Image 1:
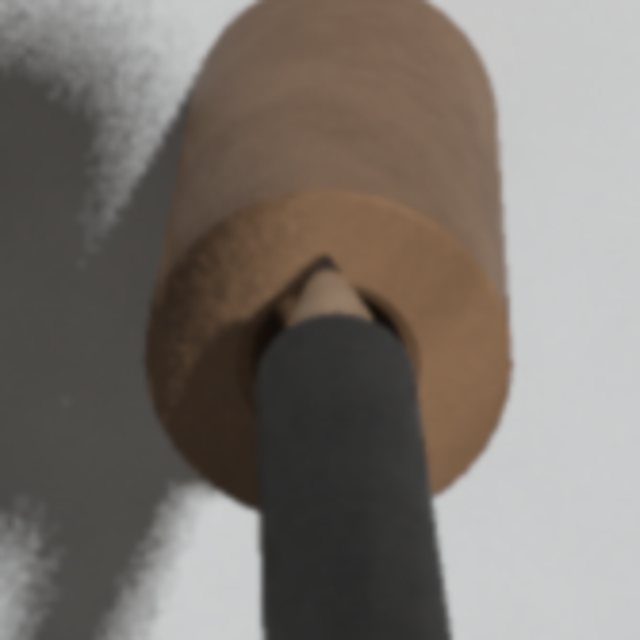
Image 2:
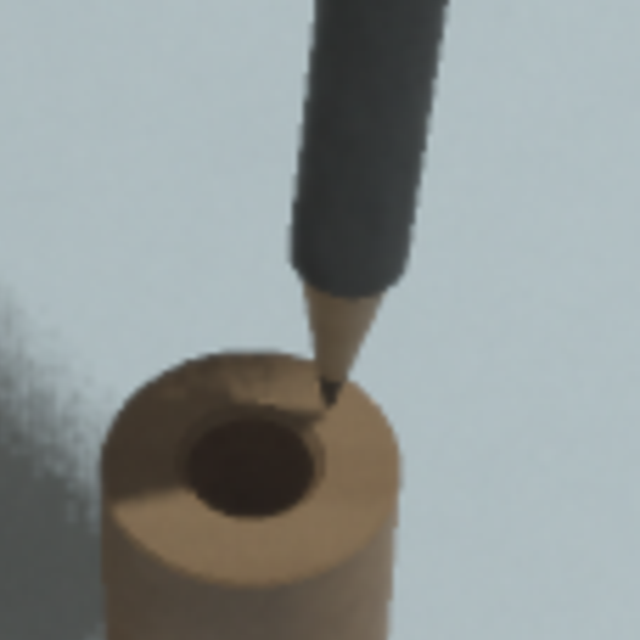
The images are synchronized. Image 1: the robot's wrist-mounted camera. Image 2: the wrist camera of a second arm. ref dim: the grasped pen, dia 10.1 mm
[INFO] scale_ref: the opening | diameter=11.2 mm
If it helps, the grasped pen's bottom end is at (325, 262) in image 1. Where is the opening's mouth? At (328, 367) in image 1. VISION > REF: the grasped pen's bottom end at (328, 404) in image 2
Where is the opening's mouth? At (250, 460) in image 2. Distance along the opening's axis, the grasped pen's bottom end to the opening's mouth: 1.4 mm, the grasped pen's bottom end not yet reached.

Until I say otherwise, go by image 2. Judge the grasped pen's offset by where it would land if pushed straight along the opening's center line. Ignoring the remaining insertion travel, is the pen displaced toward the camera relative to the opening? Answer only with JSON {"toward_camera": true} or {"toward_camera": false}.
{"toward_camera": false}

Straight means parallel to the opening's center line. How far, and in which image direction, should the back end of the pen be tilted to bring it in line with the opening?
3° to the left

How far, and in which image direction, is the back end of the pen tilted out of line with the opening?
3° to the right

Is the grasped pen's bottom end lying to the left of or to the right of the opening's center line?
Right

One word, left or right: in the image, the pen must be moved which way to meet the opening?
left

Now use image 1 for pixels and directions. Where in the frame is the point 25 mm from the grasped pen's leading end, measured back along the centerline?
(338, 419)

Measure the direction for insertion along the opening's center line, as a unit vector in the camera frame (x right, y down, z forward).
[0.01, -0.57, 0.82]

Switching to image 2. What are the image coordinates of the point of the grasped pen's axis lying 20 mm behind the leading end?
(348, 255)

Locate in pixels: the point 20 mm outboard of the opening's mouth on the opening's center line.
(254, 306)

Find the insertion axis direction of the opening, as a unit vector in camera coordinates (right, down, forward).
[-0.06, 0.75, 0.66]

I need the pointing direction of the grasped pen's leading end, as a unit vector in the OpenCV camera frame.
[-0.11, 0.72, 0.68]

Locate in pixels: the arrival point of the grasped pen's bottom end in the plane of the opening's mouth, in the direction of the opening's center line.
(328, 414)

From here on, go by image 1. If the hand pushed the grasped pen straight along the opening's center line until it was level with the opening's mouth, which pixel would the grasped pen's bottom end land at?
(326, 253)

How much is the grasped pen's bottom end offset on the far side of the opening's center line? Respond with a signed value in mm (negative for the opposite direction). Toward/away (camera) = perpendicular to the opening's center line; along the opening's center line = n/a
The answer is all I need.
-8.6

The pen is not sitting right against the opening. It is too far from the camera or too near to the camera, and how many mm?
Too near to the camera, by 8.6 mm.
